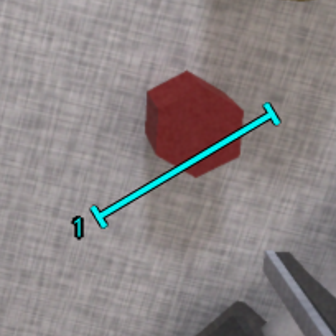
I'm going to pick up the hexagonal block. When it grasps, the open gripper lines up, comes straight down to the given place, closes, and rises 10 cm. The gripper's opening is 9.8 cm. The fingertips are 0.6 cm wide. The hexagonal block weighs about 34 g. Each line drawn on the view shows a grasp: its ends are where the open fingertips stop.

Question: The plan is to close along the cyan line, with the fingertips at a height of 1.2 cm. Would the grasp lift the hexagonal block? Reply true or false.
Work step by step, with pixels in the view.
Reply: Open fingertips: (98, 216) and (271, 113)
Way in: clear.
The fingers overlap it by 1.7 cm from their tips.
They only catch its edge, so the first finger pushes it aside.
Answer: false
